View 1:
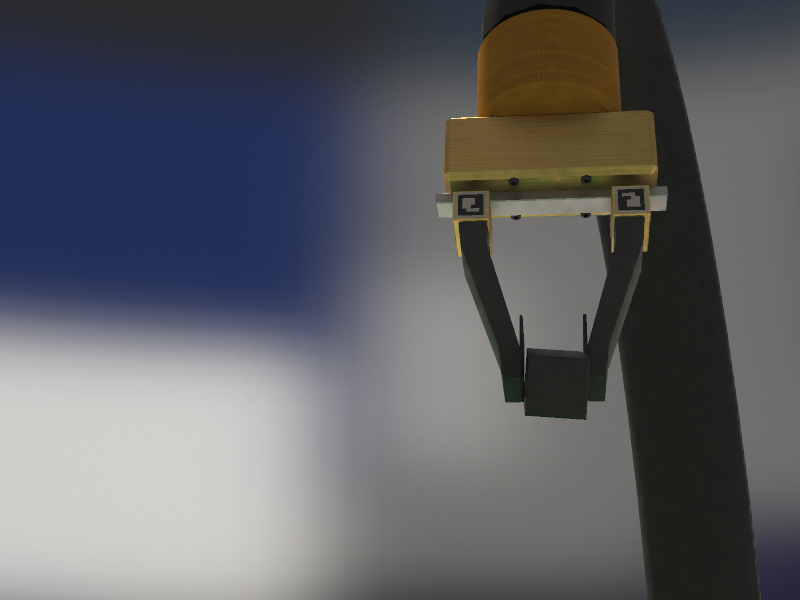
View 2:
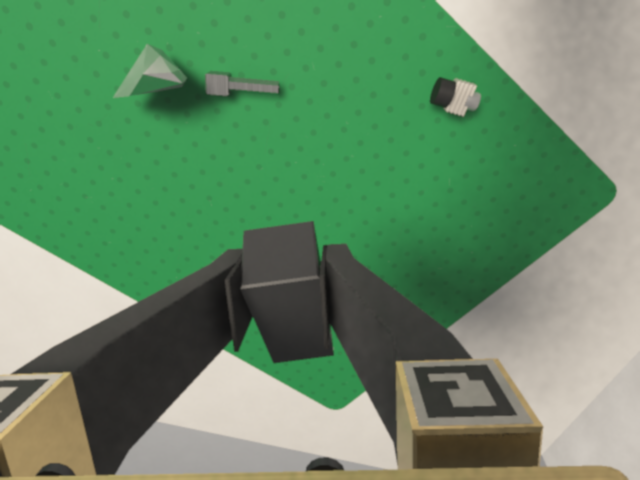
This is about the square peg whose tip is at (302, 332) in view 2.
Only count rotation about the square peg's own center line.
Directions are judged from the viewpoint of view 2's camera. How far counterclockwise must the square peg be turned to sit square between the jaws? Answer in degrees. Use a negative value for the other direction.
-5

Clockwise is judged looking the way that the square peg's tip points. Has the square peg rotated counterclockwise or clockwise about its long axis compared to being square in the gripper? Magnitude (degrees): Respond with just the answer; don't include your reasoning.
5° counterclockwise
